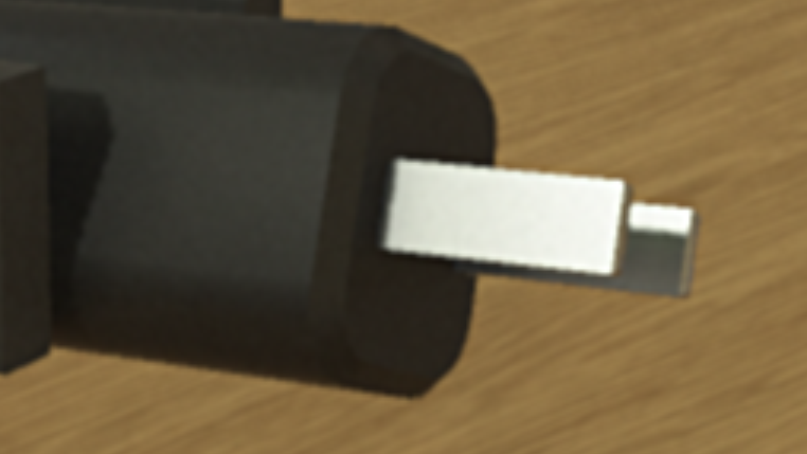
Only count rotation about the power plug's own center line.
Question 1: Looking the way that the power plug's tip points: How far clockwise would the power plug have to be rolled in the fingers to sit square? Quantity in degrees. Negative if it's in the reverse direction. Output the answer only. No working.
22.6
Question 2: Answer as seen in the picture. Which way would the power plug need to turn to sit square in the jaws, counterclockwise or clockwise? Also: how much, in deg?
22.6° counterclockwise
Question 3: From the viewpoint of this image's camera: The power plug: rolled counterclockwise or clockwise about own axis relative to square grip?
Clockwise
